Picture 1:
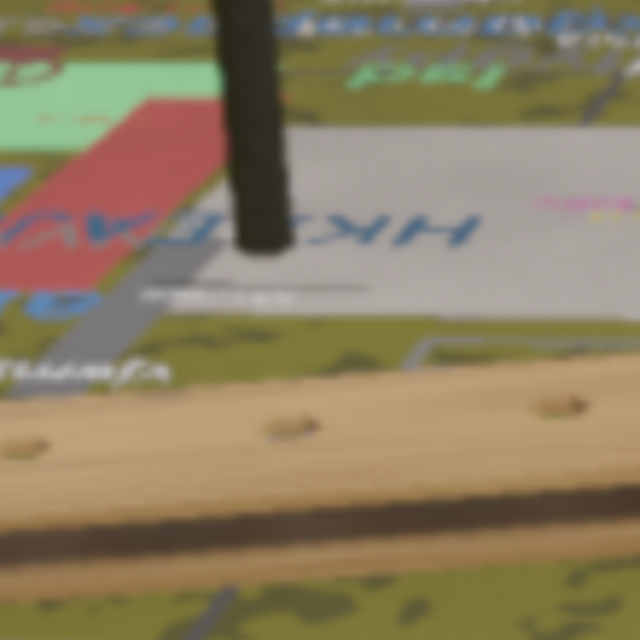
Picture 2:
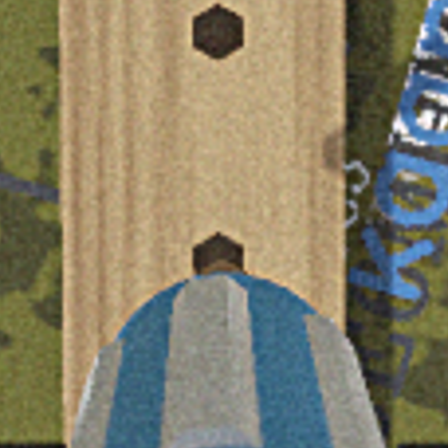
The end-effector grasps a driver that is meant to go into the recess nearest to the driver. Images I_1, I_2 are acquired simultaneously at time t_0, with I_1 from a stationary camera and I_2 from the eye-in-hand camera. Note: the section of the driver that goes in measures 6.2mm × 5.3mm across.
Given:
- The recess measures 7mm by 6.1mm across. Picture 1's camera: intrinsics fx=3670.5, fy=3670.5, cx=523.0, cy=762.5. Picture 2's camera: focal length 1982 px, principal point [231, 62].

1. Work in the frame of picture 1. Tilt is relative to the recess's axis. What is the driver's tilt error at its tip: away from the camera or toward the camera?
The tip is off by 2° away from the camera.

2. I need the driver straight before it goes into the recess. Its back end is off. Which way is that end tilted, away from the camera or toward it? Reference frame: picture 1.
Toward the camera.

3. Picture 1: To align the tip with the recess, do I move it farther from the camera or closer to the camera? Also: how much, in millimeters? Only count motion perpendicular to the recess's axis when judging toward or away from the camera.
0 mm

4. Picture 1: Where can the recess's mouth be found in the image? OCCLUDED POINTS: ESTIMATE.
[289, 428]

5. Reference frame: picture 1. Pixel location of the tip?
[265, 251]

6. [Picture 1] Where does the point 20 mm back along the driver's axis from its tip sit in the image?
[247, 53]

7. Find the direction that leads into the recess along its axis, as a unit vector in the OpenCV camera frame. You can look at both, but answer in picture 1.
[0.06, 0.90, 0.42]

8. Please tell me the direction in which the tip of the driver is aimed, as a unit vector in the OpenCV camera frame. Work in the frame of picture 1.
[0.06, 0.89, 0.46]

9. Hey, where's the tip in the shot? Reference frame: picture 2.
[222, 285]

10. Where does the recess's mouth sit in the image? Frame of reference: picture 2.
[218, 260]

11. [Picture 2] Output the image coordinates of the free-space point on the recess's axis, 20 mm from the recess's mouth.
[227, 294]

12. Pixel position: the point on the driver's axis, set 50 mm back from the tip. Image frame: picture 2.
[226, 400]

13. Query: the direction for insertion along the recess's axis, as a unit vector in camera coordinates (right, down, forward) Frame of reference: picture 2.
[-0.05, -0.08, 1.00]

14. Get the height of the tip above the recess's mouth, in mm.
19 mm

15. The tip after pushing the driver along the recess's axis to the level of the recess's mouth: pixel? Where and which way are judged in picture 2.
[215, 254]

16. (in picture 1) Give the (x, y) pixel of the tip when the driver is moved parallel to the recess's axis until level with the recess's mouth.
[282, 430]

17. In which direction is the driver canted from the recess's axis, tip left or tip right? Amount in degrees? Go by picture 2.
Right, 2°

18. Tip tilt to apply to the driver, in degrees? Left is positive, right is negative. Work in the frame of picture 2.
+2°
